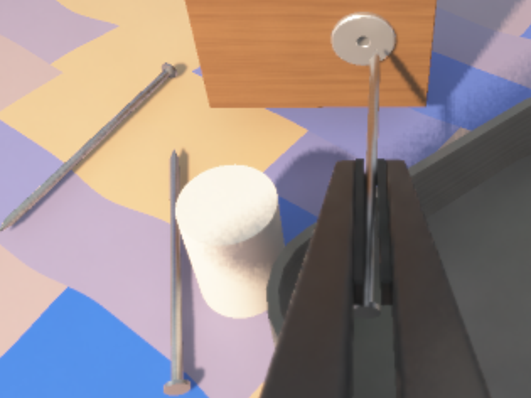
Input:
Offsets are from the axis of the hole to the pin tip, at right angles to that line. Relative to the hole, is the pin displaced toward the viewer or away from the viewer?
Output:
Toward the viewer
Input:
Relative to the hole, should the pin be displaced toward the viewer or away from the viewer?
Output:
Away from the viewer
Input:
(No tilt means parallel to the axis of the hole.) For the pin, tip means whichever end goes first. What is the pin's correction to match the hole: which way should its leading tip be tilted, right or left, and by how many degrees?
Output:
Left, 3 degrees
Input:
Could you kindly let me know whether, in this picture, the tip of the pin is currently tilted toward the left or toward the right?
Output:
The tip is tilted toward the right.
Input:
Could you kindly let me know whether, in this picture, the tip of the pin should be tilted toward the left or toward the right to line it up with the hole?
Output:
The tip should be tilted toward the left.
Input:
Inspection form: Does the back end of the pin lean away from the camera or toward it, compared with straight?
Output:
The back end leans 4° away from the camera.
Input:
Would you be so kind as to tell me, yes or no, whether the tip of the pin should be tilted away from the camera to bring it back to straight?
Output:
Yes
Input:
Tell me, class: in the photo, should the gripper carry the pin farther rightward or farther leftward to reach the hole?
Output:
It should carry it farther leftward.
